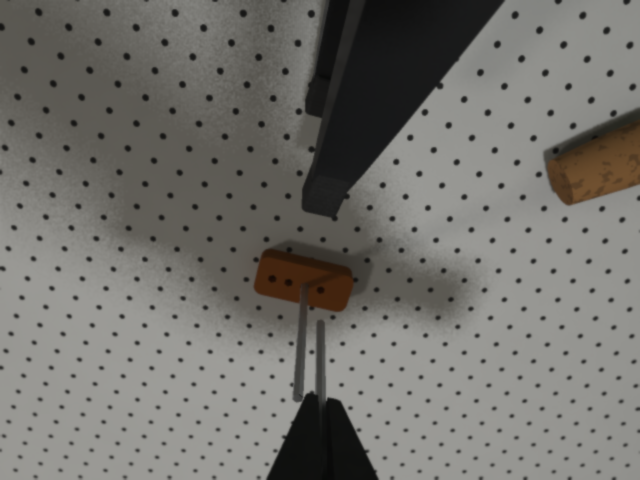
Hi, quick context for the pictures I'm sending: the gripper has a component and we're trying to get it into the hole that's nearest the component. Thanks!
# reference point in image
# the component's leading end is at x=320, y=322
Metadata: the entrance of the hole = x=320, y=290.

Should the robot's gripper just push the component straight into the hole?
Yes. It's lined up and straight, so push it straight in.

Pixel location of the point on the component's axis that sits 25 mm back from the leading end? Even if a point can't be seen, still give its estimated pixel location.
x=320, y=366

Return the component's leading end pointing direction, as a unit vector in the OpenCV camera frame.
[0.00, -0.38, 0.93]

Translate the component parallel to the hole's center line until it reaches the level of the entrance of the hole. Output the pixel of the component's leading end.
x=320, y=290
